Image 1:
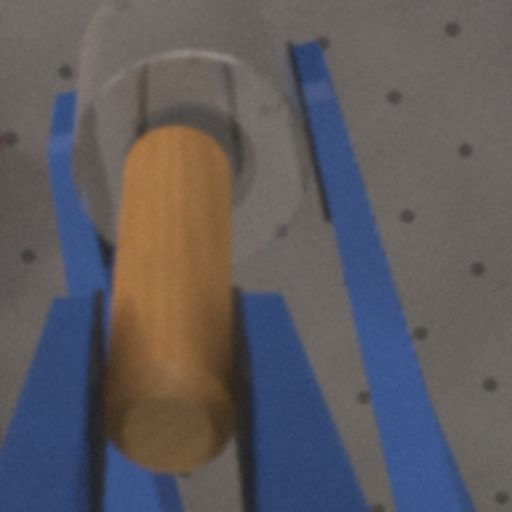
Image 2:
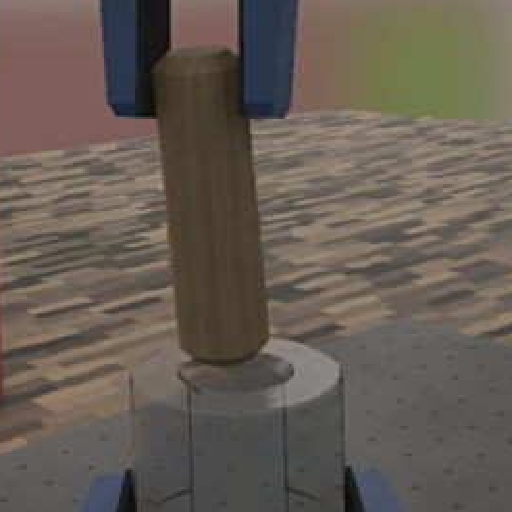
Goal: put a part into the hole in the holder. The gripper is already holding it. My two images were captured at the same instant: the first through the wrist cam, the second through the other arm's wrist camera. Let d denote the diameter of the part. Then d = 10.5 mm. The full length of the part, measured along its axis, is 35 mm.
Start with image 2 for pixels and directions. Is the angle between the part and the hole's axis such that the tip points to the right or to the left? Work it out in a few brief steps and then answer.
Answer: Tip at [225, 353]
30 mm back along its center line: [201, 97]
If it were straight, that would be at [217, 93]
The difference has a component of 16.3 px to the left
At about 8.79 px/mm, that's 16.3 / 8.79 = 1.9 mm
Its tail end leans asin(1.9 / 30) = 4° that way, so its tip points to the right
So: right
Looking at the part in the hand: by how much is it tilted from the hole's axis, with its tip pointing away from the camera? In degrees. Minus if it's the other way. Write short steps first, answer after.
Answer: If it were straight, the part would be seen about 71° from end-on
It's seen about 66° from end-on
Its tail end leans 71 - 66 = 5° nearer to the camera, so its tip points further from the camera
So: +5
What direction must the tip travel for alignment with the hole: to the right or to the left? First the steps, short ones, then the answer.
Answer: Tip at [225, 353], hole at [235, 370]
Gap along the axis ≈ 1.4 mm
Pushed straight in, it lands at [226, 366]
Its miss has a component of 9.2 px to the left
Scale that way ≈ 8.76 px/mm
Offset = 9.2 / 8.76 = 1.1 mm
So: right
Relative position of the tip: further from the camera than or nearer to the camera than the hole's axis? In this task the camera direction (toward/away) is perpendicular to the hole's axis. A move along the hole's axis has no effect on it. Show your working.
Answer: Image 2: tip at [225, 353], hole at [235, 370]
Image 1: tip at [177, 162], hole at [190, 164]
Let g be the gap along the axis, d the offset away from image 2's camera, and s the offset to the right in image 2
s ≈ -1.1 mm
In image 2 it looks 1.8 mm out along the axis: 0.94 g + 0.34 d = 1.8
In image 1 it looks -0.3 mm out along the axis: 0.48 g - 0.87 d - 0.14 s = -0.3
Solving: g = 1.4 mm, d = 1.3 mm
So: further
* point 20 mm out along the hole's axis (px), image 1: [197, 281]
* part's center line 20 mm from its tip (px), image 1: [172, 298]
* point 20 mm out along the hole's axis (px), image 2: [230, 195]
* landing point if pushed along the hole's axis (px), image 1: [177, 155]
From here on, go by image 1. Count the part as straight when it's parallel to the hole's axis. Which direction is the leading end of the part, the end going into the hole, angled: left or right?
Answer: right
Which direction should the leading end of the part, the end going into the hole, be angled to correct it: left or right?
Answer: left
